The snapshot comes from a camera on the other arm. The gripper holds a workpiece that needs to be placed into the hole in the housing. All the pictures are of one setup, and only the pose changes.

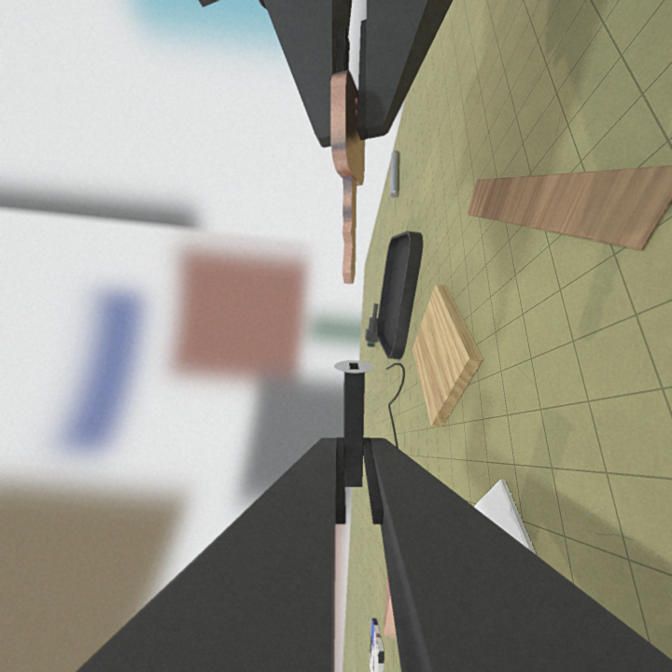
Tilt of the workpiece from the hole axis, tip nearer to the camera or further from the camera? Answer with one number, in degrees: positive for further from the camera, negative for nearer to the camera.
0
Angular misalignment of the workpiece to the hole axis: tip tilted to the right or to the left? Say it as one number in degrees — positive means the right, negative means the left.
0
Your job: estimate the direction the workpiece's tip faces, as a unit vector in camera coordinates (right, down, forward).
[0.00, 0.98, 0.21]

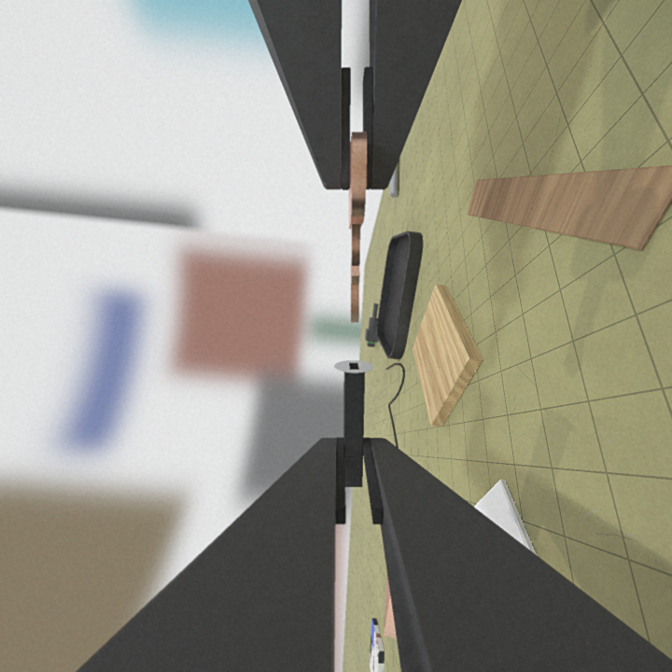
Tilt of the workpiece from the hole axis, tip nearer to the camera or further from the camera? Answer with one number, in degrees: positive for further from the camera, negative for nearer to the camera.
0
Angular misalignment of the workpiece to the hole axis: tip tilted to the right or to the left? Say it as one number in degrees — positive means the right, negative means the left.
0
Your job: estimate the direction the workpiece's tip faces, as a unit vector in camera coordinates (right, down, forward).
[0.00, 0.98, 0.21]

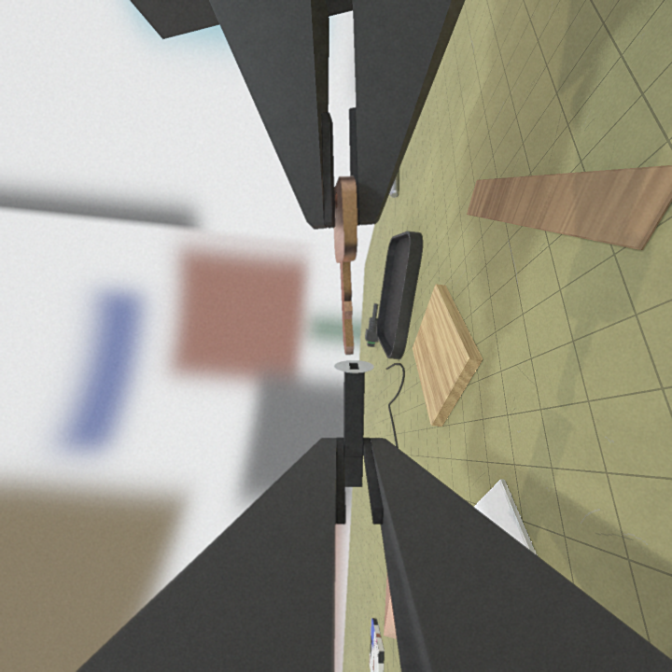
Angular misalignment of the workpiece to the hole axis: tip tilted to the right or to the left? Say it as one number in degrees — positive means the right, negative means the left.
3
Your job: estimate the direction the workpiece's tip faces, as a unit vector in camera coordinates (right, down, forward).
[0.05, 0.98, 0.21]

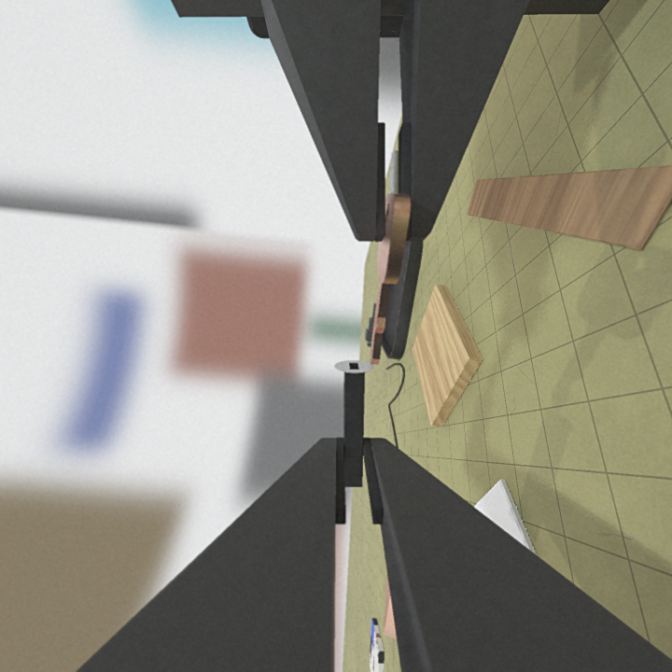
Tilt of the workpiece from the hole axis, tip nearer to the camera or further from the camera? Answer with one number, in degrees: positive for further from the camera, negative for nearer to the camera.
13
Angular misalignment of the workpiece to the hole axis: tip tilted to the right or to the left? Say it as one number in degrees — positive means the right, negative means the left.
-5
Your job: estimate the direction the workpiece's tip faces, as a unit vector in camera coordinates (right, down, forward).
[-0.06, 0.90, 0.44]

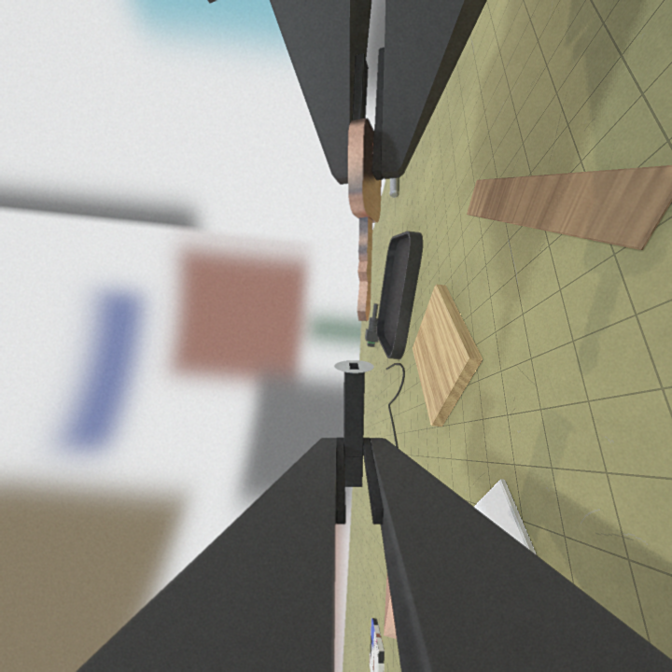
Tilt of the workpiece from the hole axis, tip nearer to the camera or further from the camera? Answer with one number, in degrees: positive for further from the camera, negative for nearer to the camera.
0
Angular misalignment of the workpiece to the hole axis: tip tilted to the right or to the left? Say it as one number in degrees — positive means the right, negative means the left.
0
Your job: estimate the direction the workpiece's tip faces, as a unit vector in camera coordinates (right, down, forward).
[0.00, 0.98, 0.21]

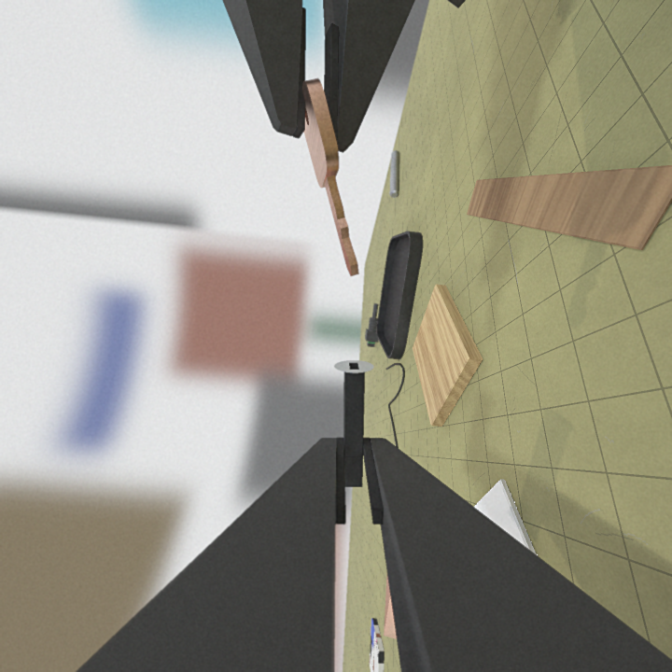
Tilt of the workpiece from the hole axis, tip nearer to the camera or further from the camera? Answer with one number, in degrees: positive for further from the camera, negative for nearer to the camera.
2
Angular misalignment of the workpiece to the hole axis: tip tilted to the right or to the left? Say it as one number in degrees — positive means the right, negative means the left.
16
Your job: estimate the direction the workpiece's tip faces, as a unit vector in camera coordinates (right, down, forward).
[0.27, 0.94, 0.22]

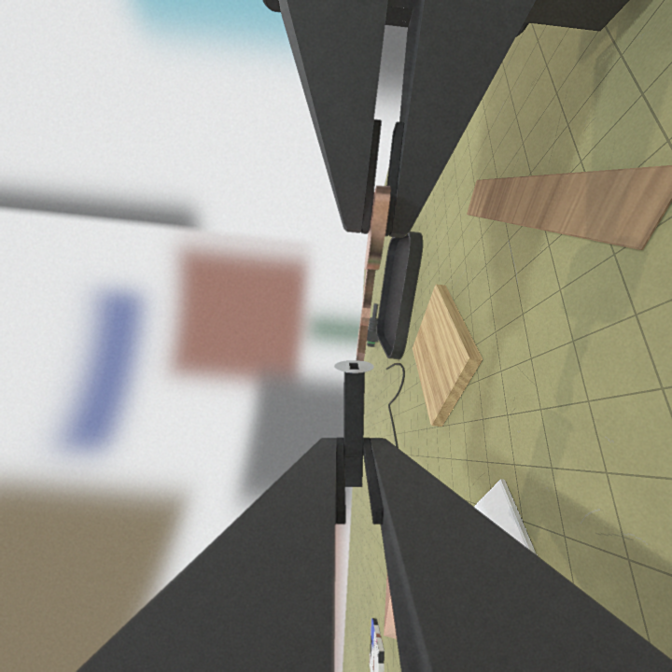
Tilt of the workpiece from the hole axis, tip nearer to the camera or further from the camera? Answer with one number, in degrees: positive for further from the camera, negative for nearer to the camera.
-1
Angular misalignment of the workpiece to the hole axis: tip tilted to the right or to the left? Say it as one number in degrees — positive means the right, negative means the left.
-6
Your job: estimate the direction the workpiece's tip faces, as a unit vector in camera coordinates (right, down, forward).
[-0.10, 0.97, 0.20]
